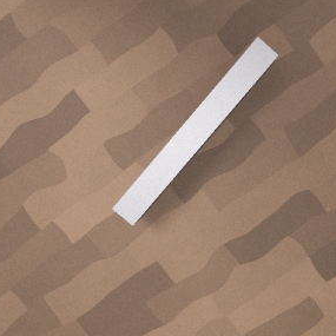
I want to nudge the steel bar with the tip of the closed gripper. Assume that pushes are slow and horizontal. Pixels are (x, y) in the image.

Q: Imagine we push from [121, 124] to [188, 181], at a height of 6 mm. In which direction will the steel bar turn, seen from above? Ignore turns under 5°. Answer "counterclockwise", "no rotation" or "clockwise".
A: counterclockwise
